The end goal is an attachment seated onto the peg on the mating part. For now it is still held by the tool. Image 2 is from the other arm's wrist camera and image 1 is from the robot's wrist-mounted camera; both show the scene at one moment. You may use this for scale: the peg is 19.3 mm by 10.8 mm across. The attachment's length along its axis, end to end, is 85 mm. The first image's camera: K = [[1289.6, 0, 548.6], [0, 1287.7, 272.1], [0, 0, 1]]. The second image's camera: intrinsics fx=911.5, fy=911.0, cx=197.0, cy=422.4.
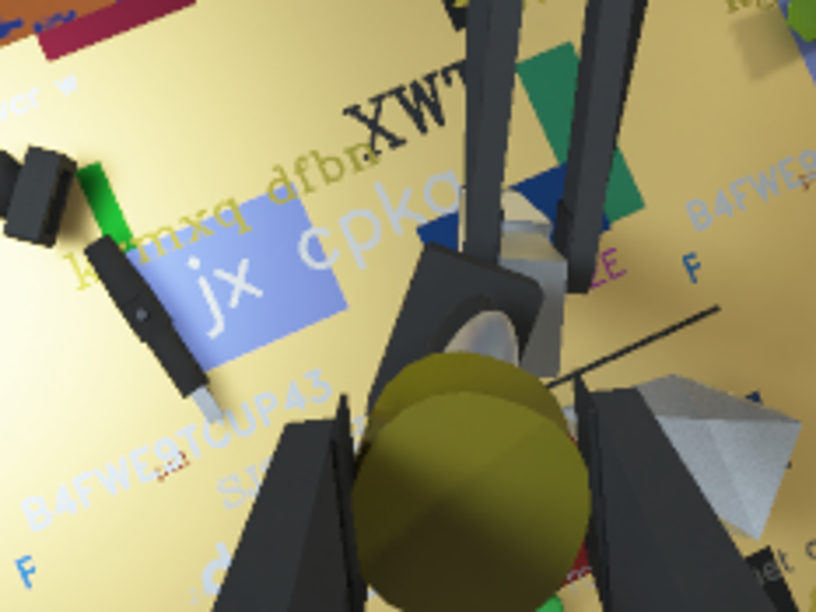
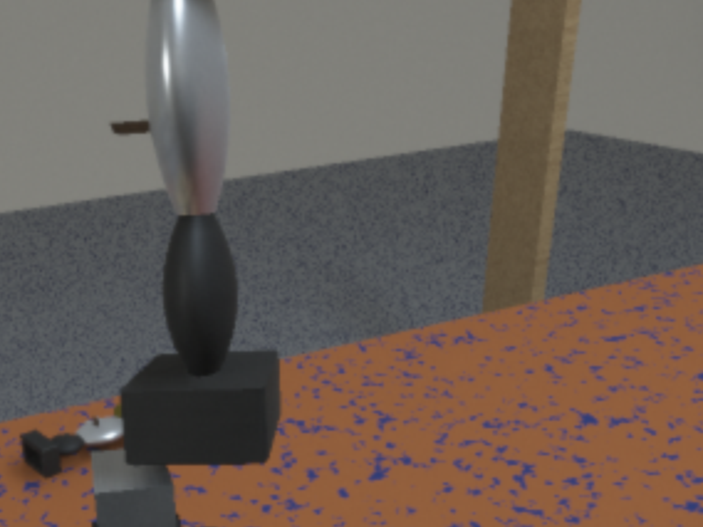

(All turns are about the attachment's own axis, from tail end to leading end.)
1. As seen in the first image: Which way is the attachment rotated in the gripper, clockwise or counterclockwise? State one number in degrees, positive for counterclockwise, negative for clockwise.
-26
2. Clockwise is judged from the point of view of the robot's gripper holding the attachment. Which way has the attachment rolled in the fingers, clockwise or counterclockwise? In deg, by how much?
clockwise, 26°
